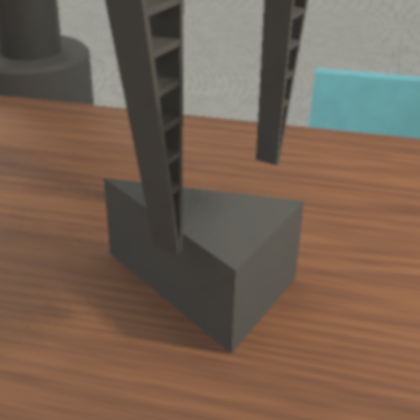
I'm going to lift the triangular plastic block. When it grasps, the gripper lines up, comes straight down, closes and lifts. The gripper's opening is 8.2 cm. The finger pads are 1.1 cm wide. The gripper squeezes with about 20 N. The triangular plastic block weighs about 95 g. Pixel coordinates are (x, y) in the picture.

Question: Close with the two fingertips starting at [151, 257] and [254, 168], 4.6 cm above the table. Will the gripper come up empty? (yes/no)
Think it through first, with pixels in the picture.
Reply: Way in: clear.
Between the pads: nothing. They close 0.4 cm short of it.
Answer: yes
